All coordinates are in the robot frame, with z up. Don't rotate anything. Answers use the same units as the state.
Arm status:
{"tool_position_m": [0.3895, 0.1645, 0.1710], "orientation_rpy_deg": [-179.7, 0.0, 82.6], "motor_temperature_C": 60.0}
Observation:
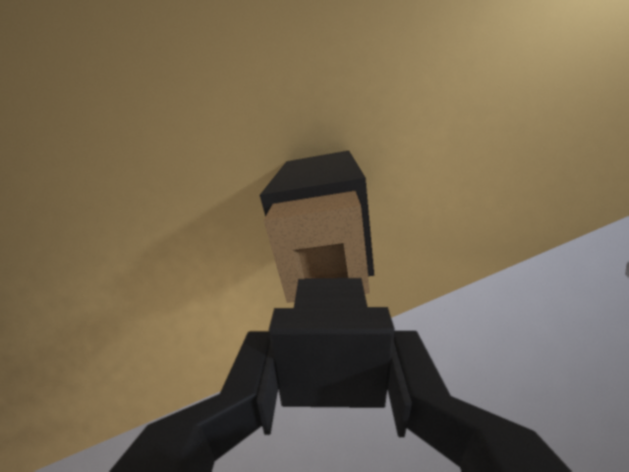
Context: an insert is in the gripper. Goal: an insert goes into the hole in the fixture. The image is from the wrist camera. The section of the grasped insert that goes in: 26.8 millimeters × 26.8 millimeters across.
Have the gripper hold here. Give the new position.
[0.3895, 0.1645, 0.1710]

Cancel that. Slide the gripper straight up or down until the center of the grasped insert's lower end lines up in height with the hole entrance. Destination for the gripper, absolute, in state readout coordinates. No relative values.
[0.3895, 0.1645, 0.1424]
